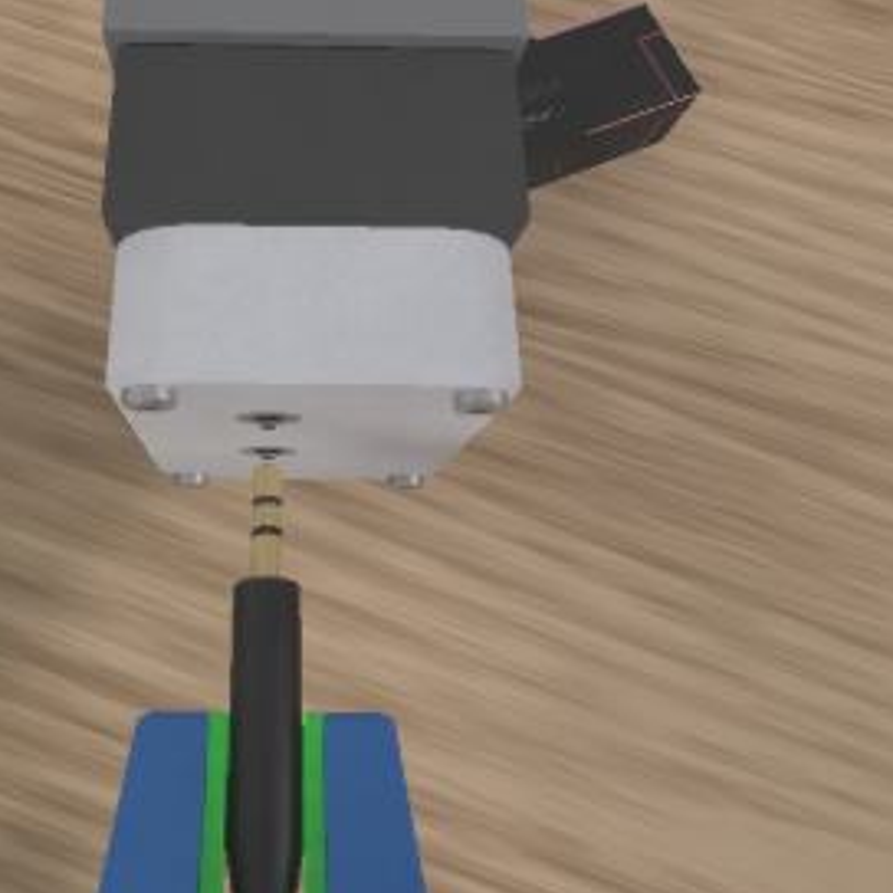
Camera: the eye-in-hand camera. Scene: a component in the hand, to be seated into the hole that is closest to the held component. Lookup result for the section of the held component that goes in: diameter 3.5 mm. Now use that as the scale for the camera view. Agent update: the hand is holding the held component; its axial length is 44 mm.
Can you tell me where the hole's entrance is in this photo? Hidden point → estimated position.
(268, 418)

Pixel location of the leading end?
(267, 467)

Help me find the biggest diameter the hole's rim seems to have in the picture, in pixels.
34 px

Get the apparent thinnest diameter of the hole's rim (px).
7 px

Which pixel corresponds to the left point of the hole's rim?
(251, 418)

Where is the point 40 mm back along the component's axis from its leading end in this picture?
(264, 878)

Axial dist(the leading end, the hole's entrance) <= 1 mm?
No

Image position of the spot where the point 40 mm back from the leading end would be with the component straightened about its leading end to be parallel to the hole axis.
(261, 873)

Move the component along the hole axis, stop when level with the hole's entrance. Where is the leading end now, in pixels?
(268, 418)

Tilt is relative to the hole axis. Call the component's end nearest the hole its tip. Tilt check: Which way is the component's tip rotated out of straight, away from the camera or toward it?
The tip is rotated 16.6° away from the camera.
